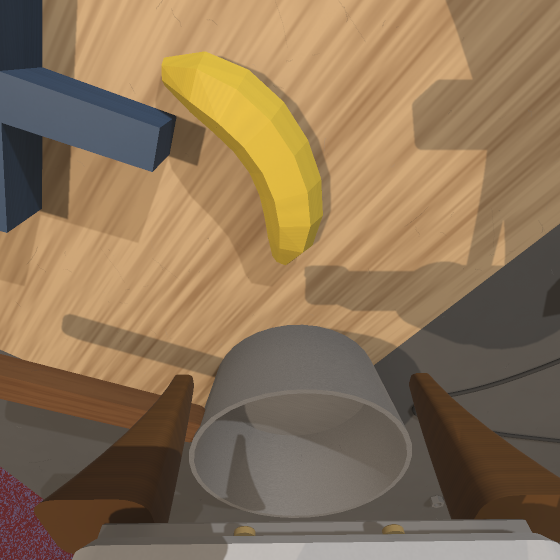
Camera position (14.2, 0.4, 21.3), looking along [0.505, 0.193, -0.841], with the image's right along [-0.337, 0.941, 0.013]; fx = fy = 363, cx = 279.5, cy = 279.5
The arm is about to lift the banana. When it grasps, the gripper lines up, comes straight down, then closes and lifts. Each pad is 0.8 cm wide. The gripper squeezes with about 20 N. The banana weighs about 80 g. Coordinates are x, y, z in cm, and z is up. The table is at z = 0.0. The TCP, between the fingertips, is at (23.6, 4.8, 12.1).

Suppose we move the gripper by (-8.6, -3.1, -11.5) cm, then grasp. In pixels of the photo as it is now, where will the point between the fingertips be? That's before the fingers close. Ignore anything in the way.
(293, 74)

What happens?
A finger hits the banana on the way in.

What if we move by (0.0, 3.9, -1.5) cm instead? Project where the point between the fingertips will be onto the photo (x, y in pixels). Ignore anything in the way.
(384, 372)

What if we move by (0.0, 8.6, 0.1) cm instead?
(495, 427)

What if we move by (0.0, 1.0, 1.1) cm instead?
(331, 411)

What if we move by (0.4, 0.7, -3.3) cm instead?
(309, 333)
